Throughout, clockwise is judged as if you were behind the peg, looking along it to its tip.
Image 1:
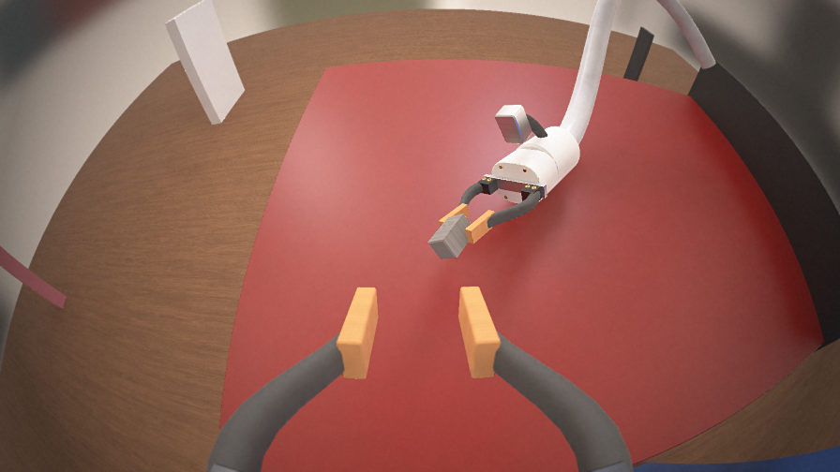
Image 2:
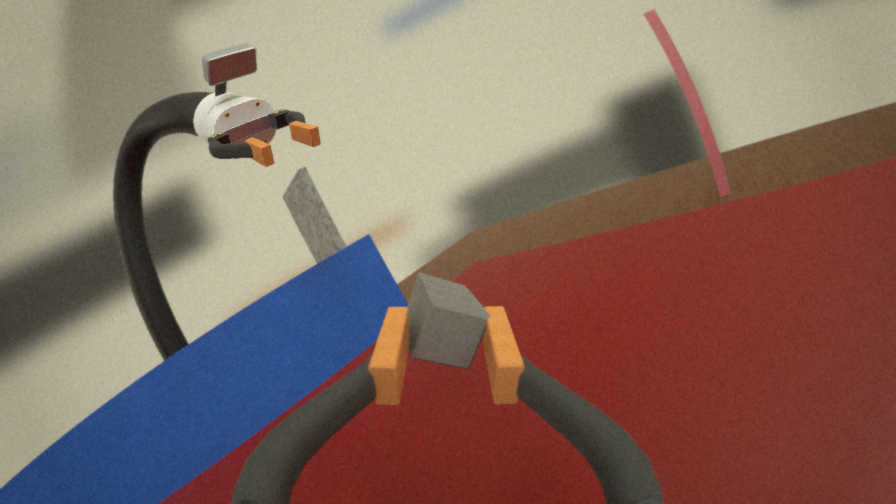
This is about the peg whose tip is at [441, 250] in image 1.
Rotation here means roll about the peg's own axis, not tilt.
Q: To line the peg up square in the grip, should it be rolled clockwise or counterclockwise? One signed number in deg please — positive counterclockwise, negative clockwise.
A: 19
